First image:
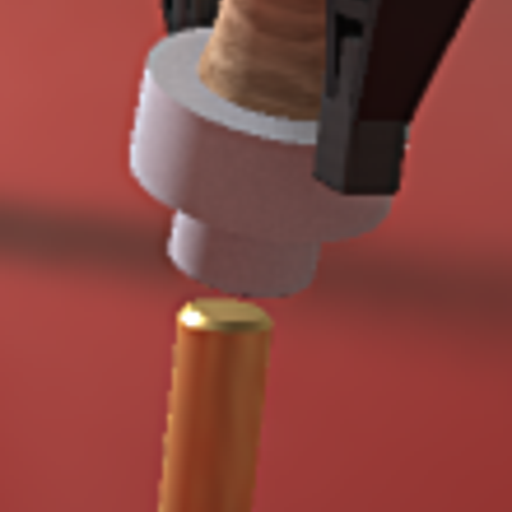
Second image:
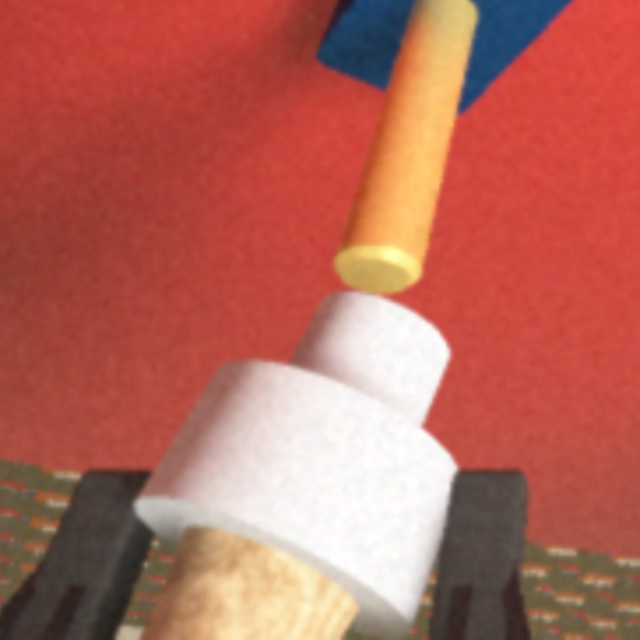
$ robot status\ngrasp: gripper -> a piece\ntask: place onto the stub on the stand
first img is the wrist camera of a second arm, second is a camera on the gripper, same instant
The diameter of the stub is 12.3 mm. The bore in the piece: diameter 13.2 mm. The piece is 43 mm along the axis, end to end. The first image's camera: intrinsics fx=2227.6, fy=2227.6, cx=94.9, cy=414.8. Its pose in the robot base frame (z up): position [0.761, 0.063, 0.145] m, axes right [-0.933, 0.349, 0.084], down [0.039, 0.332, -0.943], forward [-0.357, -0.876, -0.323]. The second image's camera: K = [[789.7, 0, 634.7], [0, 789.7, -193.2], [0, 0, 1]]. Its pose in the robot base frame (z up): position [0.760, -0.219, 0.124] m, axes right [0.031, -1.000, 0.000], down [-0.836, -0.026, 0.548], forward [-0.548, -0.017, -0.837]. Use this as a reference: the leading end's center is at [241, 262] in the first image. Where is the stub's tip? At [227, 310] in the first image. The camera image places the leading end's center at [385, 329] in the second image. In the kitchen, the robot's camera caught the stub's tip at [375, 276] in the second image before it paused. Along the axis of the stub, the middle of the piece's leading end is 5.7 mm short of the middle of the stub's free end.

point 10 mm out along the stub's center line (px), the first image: [235, 234]
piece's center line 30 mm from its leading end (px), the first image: [289, 47]
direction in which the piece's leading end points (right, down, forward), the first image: [-0.16, 0.83, 0.53]
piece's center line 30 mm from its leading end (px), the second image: [243, 628]
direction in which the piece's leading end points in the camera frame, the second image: [0.24, -0.52, 0.82]
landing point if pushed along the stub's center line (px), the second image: [395, 285]
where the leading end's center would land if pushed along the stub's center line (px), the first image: [236, 304]

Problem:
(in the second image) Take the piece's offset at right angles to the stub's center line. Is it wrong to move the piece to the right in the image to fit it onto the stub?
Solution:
Yes

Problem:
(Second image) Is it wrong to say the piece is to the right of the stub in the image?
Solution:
No

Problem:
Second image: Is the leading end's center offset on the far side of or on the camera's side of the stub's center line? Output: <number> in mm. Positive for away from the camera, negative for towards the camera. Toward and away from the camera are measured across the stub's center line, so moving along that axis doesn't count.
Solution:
+1.8

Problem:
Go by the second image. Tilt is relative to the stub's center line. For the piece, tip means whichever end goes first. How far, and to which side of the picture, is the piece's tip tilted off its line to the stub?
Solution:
14° to the right

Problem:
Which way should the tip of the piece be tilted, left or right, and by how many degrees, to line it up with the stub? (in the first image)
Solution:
Right, 6 degrees
